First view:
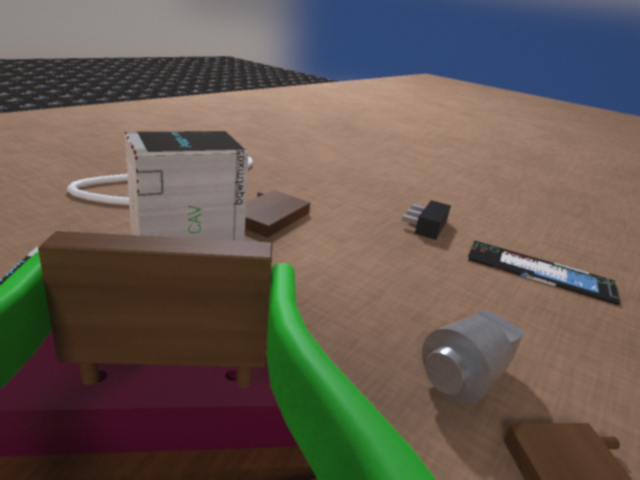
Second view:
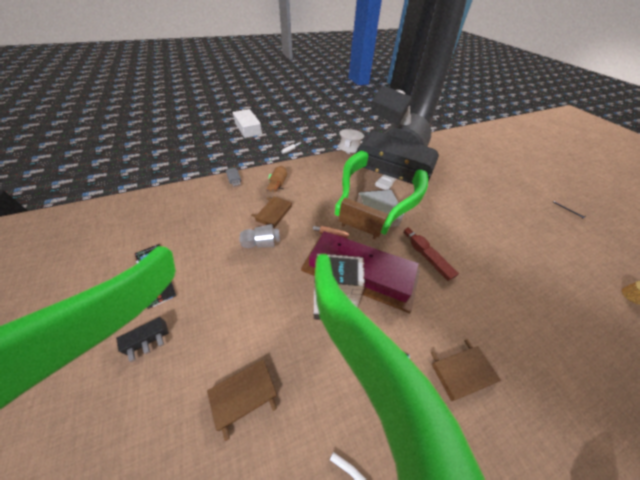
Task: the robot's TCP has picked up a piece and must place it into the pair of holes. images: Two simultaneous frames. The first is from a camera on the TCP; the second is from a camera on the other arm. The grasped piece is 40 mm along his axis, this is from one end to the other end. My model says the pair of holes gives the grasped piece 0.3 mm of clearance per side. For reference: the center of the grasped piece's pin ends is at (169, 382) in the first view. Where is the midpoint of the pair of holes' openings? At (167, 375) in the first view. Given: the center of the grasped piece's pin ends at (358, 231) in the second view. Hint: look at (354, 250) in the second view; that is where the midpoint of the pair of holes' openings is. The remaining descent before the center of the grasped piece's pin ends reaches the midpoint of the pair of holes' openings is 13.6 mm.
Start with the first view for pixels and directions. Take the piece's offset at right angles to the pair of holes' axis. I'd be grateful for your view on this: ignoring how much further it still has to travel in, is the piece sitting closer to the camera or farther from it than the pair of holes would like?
closer
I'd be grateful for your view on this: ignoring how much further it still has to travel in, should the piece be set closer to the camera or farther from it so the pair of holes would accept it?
farther
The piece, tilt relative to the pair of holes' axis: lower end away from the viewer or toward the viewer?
Toward
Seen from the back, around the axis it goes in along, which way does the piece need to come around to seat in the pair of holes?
Counterclockwise
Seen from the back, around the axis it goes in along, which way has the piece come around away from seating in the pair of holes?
Clockwise
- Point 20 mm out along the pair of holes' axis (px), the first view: (165, 323)
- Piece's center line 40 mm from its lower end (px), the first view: (162, 245)
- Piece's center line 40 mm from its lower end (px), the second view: (364, 207)
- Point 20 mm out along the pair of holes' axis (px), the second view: (357, 239)
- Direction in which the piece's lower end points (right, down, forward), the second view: [-0.04, 0.60, 0.80]
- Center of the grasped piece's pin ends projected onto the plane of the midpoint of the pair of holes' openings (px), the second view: (356, 239)
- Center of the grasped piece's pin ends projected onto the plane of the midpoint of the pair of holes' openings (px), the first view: (170, 419)
